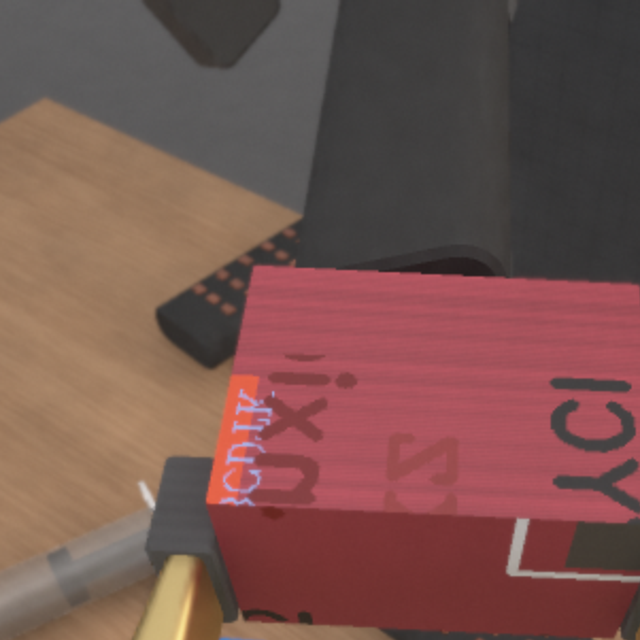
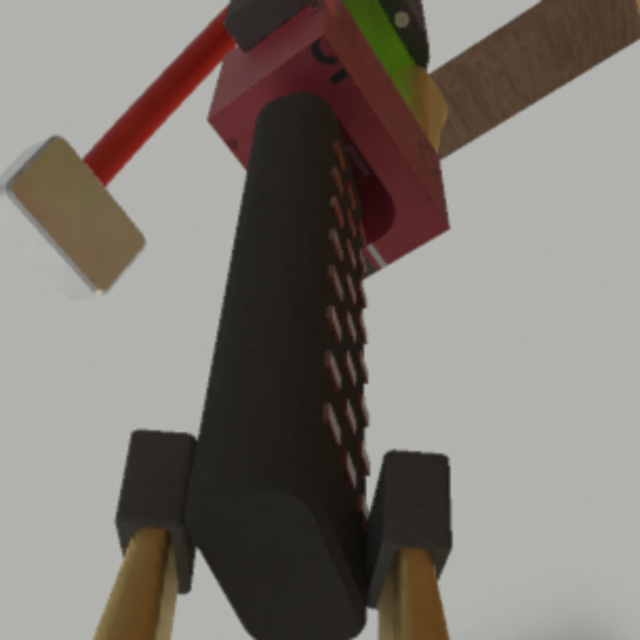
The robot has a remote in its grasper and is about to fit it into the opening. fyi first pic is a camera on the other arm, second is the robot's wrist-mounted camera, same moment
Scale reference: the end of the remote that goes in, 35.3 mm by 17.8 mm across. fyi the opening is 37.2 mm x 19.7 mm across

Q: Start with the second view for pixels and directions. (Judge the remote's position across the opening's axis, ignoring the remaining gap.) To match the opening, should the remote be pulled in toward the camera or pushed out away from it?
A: Pushed out
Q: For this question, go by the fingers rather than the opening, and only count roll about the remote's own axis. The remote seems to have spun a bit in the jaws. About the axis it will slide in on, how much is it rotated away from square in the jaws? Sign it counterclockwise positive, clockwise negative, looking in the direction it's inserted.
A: 21.5°
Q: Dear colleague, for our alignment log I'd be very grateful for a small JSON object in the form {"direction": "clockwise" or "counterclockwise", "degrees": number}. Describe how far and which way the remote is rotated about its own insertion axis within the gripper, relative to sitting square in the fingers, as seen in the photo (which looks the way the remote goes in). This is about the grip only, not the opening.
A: {"direction": "counterclockwise", "degrees": 21.5}
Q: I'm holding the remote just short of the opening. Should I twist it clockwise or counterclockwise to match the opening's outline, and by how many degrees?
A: Counterclockwise, 18.1 degrees.
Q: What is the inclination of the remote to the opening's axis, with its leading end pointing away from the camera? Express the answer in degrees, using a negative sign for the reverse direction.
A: 0.0
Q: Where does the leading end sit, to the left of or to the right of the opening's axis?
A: left
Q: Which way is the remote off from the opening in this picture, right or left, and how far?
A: Left, 4.8 mm
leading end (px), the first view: (398, 305)
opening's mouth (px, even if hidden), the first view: (449, 346)
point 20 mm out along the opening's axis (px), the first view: (452, 255)
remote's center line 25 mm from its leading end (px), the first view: (407, 201)
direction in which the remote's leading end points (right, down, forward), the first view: [-0.04, 0.84, -0.54]
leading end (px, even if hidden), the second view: (310, 170)
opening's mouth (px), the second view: (330, 183)
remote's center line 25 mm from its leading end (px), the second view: (306, 225)
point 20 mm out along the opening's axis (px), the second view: (329, 225)
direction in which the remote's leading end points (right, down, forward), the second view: [0.05, -0.71, 0.71]
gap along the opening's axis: 8.2 mm
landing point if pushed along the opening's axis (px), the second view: (311, 154)
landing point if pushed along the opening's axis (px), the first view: (395, 344)
